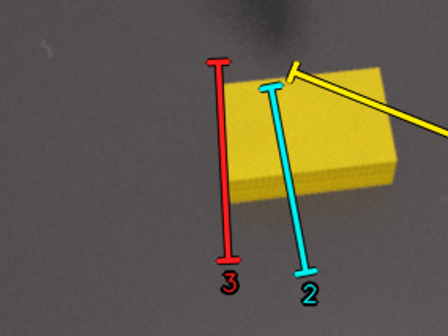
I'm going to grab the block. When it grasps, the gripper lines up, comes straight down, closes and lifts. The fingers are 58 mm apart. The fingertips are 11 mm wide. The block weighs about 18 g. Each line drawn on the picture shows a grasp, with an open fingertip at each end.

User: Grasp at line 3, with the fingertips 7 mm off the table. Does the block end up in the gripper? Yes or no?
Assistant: Yes
